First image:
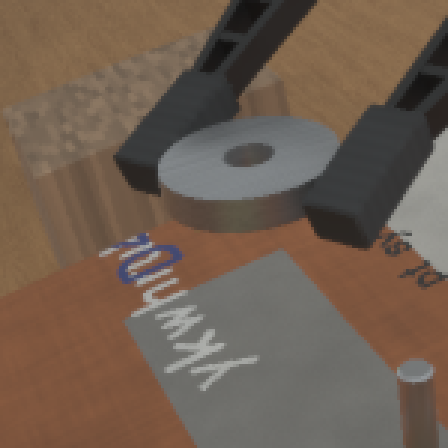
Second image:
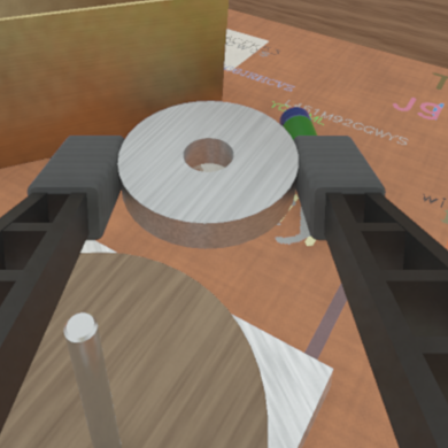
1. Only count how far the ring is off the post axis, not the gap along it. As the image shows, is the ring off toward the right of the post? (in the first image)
No
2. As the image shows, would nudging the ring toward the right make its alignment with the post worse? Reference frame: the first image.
No
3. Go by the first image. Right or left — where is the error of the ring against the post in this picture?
Left
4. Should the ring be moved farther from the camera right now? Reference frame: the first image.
No
